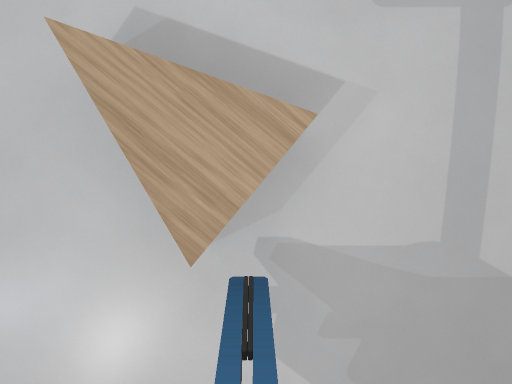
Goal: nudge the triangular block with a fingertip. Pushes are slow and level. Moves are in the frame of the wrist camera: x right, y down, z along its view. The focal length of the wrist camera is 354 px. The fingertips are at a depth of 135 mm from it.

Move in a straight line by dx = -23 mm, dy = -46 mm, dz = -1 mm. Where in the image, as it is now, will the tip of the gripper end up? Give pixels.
[187, 159]

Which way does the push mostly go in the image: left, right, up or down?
up

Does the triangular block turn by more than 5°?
Yes.
